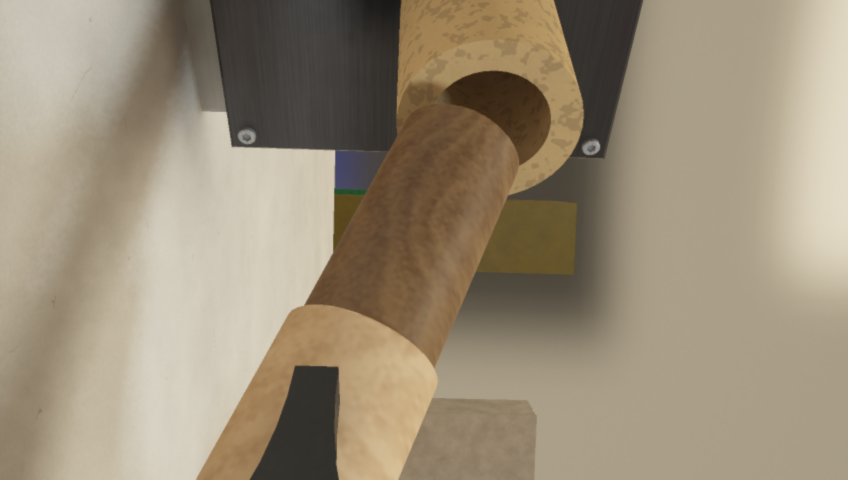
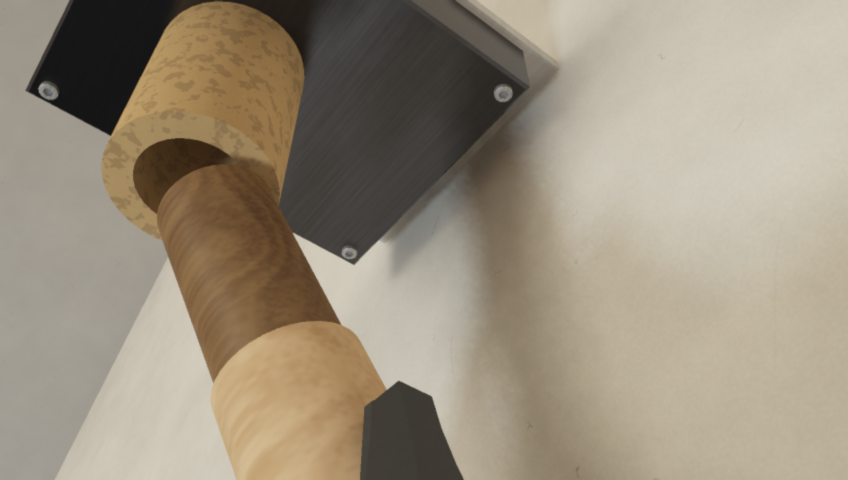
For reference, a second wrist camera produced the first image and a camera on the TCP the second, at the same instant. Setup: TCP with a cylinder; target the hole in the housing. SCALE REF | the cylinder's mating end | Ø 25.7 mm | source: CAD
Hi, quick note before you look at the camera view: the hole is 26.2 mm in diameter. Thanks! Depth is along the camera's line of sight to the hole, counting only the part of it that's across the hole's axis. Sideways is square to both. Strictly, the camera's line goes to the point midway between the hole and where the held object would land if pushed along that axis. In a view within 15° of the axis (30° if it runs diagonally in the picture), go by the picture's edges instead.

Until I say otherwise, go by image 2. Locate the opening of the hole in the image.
(191, 185)

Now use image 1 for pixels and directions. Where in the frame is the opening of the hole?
(489, 124)

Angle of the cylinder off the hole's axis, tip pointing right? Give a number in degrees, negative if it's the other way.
23

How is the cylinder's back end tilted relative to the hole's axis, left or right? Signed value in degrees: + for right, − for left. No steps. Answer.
-23

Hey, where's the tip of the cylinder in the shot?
(463, 143)

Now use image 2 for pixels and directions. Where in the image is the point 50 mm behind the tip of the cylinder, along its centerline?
(285, 369)

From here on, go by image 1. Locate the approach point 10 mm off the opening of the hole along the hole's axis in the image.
(492, 152)

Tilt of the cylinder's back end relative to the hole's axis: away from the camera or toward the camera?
Away

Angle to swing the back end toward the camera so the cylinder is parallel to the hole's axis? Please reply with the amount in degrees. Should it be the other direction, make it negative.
11

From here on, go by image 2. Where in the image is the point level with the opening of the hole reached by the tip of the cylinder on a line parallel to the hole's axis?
(217, 193)

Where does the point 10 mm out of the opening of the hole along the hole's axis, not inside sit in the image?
(182, 214)

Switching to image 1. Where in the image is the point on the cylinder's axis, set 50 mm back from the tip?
(366, 342)

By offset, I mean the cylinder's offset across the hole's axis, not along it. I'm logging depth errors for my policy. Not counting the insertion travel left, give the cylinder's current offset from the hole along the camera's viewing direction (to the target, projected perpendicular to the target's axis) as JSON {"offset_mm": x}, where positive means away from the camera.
{"offset_mm": 0.6}

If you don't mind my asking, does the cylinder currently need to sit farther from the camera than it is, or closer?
closer

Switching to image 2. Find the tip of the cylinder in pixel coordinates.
(213, 206)

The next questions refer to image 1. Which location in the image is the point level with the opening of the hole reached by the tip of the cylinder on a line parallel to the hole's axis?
(462, 130)
